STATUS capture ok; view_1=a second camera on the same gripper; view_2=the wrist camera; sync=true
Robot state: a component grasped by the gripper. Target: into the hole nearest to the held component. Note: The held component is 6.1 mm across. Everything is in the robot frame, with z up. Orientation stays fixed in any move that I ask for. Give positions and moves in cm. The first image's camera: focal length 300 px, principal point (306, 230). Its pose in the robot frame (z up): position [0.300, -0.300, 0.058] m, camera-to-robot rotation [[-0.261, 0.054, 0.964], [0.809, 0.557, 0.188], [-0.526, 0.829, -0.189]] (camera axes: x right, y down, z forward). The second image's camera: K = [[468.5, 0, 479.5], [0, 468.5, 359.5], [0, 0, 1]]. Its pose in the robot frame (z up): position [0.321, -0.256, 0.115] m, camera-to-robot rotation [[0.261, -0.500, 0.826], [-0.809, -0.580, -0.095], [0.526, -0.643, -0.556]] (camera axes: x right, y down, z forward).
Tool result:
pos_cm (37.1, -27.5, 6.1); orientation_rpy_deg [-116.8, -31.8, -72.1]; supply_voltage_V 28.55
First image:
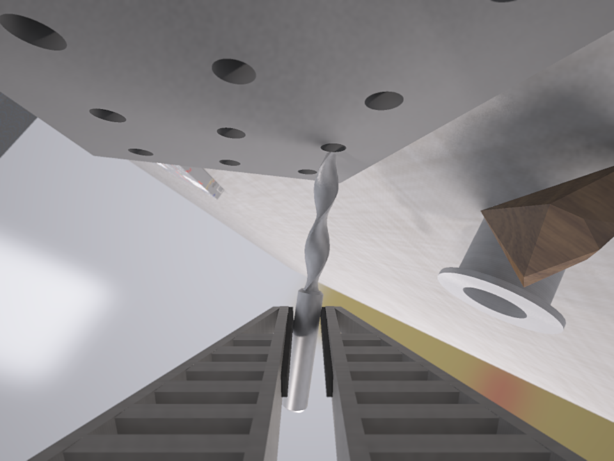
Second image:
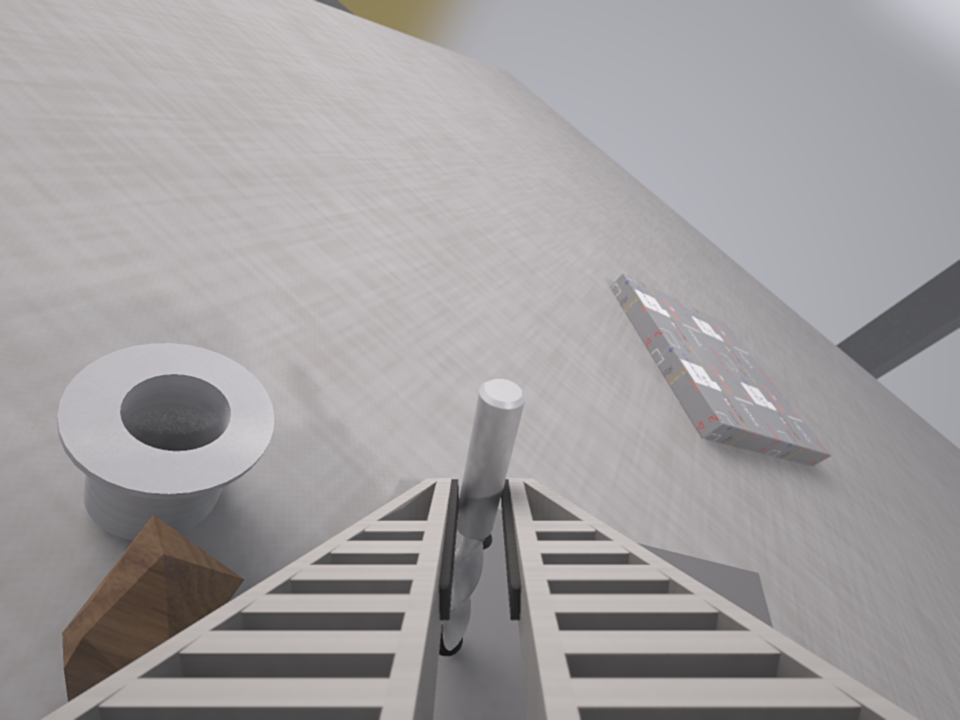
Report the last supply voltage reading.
28.55 V
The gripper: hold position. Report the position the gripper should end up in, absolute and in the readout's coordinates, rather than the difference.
(37.1, -27.5, 6.1)
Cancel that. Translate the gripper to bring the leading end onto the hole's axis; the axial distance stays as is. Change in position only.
(0.0, 0.0, 0.0)
